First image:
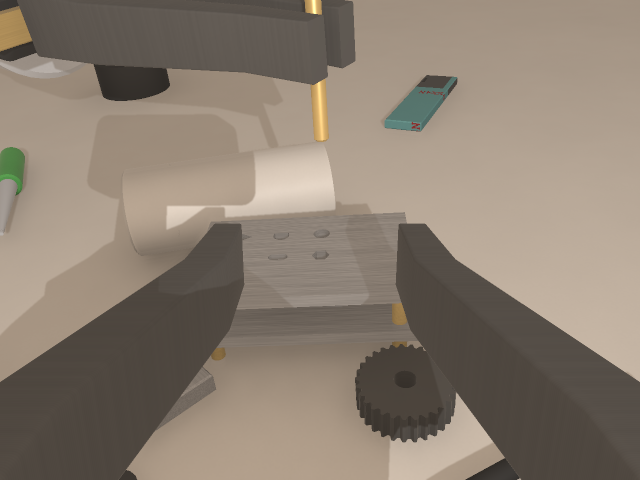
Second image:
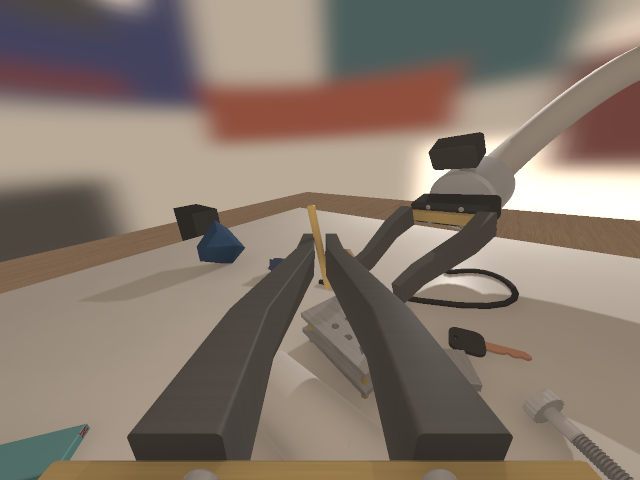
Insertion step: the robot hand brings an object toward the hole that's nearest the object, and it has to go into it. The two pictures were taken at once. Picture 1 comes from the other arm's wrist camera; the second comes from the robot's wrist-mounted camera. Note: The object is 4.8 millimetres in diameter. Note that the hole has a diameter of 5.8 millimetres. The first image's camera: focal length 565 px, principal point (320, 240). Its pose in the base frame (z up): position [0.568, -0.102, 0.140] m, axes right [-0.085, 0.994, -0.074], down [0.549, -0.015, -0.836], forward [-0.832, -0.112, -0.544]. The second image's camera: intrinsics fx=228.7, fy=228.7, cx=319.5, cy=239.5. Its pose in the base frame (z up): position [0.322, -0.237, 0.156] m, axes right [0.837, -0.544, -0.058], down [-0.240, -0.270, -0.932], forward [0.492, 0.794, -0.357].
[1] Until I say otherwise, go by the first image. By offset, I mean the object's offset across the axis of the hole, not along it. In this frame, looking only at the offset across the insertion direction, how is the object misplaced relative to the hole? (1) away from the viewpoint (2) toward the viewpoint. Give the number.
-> 1
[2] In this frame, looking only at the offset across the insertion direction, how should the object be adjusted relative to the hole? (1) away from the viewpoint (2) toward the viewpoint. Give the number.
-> 2
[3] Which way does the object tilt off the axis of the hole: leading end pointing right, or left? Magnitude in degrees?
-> 1 degree left
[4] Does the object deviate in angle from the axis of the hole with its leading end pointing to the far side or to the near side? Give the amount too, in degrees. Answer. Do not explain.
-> 9 degrees to the near side
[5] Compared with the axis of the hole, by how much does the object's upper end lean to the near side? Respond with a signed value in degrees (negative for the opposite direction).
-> -9
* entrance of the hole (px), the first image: (321, 233)
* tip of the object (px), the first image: (321, 140)
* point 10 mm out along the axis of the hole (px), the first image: (319, 209)
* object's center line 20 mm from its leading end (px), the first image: (317, 77)
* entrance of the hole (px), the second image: (335, 326)
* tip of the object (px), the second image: (328, 288)
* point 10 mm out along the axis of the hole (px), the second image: (334, 315)
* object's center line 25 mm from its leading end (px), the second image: (321, 257)
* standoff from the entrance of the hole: 34 mm
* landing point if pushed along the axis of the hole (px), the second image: (330, 326)
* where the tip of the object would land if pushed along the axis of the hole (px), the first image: (328, 228)
